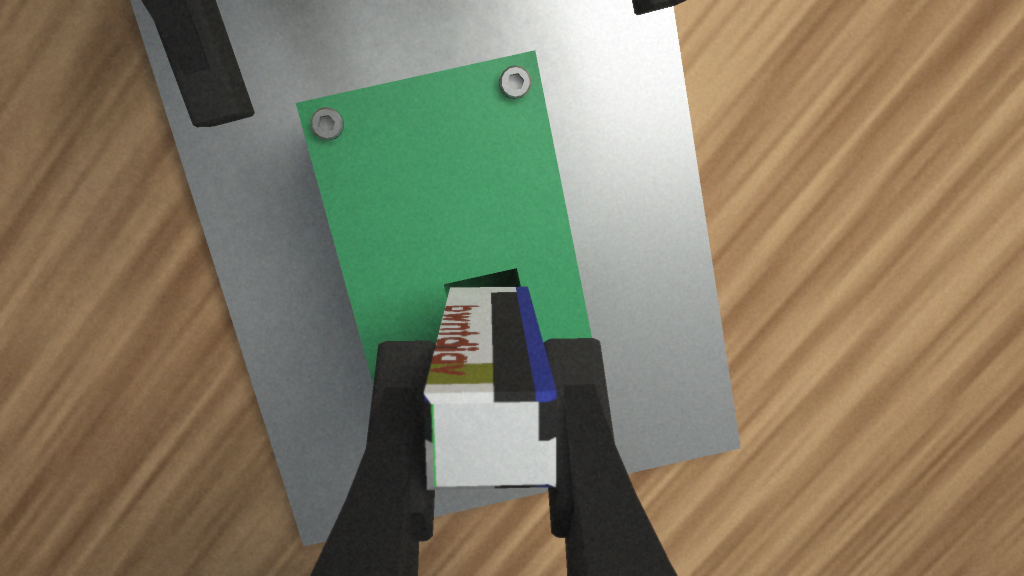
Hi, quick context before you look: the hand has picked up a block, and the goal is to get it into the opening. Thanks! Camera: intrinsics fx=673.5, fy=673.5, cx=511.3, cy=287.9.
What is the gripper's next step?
Twist the block 12 degrees anticlockwise, as seen from its back end. Shift the block 1.3 mm toward the bottom of the picture. Then push it straight in.
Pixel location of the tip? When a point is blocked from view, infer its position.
[489, 315]
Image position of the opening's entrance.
[486, 305]
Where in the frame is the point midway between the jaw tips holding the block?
[490, 358]
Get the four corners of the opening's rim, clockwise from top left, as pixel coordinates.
[443, 284], [516, 268], [529, 325], [457, 341]
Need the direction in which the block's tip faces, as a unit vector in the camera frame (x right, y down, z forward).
[-0.04, -0.22, 0.98]
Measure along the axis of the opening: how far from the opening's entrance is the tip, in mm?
Unclear from nearly end-on: about 7 to 23 mm. A side view would settle it.
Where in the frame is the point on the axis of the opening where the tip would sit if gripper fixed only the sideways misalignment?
[488, 321]
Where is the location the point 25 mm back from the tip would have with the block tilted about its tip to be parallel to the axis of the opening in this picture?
[492, 353]
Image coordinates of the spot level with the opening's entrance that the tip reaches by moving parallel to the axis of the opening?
[488, 299]
